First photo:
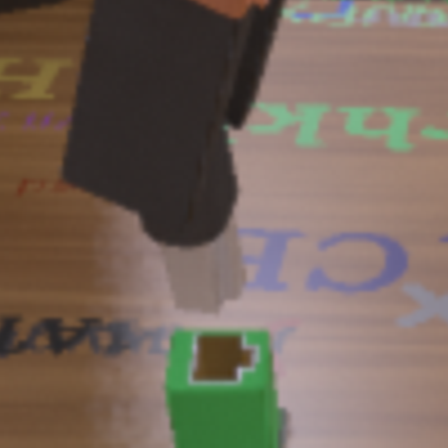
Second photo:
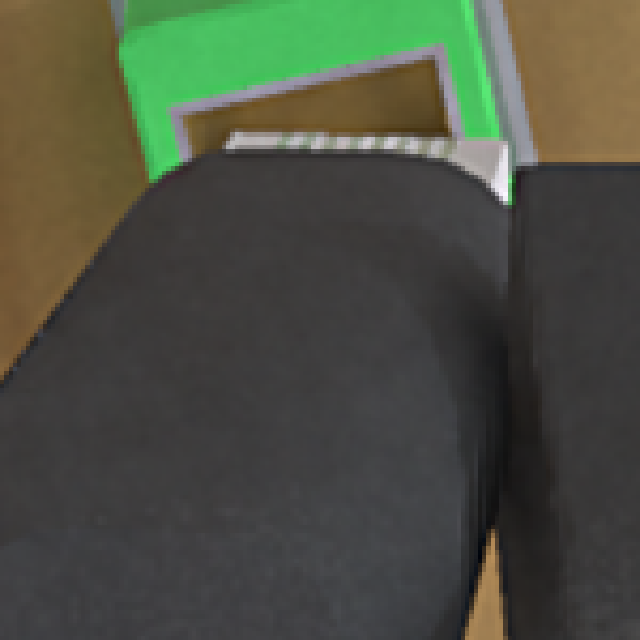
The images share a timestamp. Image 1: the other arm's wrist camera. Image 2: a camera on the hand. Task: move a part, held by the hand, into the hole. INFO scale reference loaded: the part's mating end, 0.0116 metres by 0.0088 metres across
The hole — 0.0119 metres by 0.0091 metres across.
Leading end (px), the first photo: (208, 286)
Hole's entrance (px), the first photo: (217, 357)
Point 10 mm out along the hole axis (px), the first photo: (209, 305)
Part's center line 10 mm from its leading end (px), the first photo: (196, 236)
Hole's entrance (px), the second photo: (324, 157)
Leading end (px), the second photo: (371, 211)
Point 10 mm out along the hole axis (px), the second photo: (331, 209)
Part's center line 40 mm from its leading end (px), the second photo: (225, 511)
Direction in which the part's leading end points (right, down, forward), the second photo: [0.15, -0.28, 0.95]
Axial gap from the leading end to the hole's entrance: 12.2 mm
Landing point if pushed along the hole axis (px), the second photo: (360, 147)
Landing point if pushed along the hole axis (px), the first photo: (217, 351)
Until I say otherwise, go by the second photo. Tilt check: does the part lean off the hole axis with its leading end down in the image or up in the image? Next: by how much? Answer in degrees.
0°
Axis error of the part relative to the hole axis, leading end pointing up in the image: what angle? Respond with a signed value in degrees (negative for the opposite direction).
0
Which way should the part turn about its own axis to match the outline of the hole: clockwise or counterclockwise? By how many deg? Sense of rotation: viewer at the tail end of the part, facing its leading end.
Counterclockwise, 13°
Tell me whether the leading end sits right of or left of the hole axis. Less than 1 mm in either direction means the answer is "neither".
Right
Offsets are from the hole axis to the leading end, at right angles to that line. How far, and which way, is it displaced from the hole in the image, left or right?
1.6 mm right
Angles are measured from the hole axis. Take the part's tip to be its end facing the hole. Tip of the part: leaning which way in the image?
Right
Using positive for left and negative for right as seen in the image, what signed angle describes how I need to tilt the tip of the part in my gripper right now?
9°
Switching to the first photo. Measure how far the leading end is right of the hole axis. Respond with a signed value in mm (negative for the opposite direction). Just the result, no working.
0.2
